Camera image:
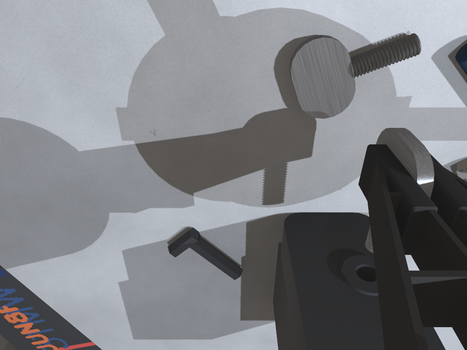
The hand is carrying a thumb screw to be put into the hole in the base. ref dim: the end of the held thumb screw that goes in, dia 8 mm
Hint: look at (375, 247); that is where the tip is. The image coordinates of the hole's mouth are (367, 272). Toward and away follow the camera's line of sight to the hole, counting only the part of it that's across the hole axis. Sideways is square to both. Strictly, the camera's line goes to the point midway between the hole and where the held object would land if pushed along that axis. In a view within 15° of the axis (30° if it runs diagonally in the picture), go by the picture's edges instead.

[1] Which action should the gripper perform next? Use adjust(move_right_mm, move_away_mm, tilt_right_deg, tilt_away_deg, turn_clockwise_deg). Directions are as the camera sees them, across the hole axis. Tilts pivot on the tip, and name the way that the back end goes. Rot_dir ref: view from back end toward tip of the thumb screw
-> adjust(-0.2, -0.1, 0, 0, 0)

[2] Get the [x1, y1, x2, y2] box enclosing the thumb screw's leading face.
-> [364, 239, 386, 254]

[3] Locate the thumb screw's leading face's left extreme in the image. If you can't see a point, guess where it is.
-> (365, 243)

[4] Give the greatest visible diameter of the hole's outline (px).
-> 24 px

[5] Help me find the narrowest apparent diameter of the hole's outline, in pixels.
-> 16 px

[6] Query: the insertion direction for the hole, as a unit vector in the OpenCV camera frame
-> [0.00, 0.84, 0.54]

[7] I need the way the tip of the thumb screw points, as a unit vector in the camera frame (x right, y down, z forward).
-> [0.00, 0.84, 0.54]

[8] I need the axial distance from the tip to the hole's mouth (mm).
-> 13.8 mm

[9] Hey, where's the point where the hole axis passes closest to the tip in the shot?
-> (375, 247)

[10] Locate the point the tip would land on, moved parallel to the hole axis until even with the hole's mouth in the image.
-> (367, 272)
